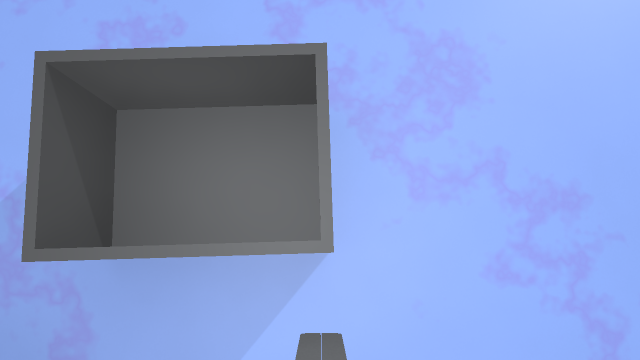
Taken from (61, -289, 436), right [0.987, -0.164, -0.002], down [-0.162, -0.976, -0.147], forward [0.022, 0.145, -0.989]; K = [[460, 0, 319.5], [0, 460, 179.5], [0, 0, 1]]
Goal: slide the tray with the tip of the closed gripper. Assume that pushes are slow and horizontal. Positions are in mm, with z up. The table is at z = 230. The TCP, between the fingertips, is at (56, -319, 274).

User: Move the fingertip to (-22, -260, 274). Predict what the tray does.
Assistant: It slides, and turns clockwise by about 20° (seen from above).
